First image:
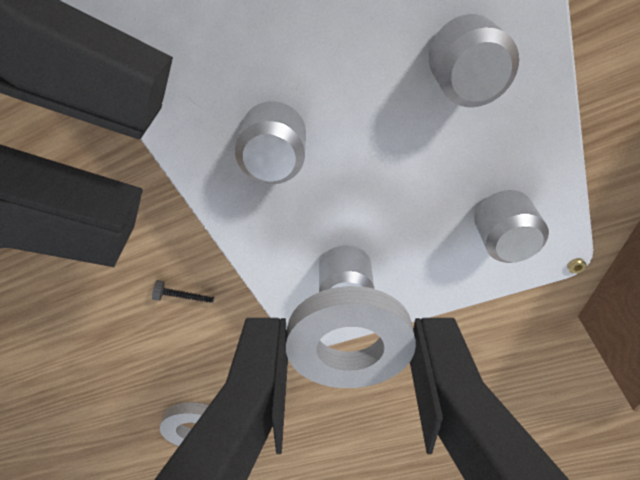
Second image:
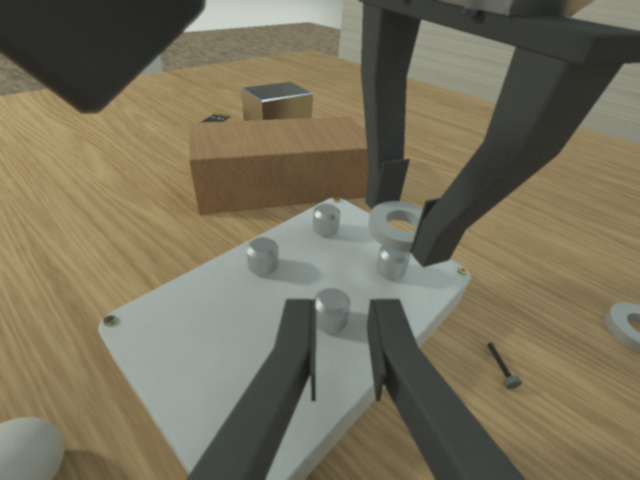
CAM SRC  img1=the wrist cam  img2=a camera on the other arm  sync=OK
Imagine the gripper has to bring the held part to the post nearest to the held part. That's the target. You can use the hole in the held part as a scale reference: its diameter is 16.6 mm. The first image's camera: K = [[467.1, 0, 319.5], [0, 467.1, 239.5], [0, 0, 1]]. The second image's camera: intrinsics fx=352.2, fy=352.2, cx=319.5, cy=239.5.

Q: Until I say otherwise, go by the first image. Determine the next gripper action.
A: It's lined up and straight, so guide it straight on.
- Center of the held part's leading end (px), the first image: [349, 330]
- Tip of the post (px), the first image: [347, 297]
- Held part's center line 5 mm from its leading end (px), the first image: [350, 346]
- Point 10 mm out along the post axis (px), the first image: [348, 325]
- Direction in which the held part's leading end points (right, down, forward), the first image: [0.00, -0.61, 0.79]
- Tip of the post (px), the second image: [395, 249]
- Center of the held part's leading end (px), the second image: [400, 230]
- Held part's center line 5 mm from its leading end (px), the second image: [403, 222]
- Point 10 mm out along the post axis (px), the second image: [400, 233]
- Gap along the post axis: 11.8 mm
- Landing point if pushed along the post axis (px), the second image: [395, 249]
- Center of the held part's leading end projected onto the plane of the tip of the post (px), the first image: [347, 297]
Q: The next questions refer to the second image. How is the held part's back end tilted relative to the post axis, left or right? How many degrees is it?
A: 0°
